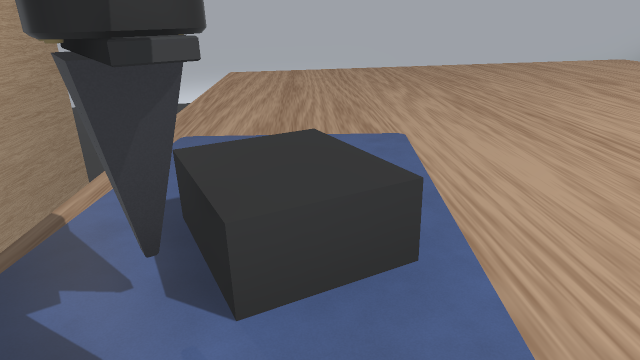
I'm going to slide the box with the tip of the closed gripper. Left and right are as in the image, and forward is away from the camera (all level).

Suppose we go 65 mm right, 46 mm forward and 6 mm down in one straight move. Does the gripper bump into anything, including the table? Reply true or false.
true
